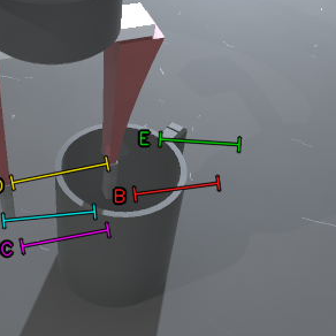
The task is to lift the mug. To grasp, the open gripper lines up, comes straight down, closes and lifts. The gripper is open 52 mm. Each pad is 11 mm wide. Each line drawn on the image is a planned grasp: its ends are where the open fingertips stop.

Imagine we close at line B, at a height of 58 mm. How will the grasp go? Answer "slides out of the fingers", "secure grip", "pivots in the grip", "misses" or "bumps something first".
secure grip
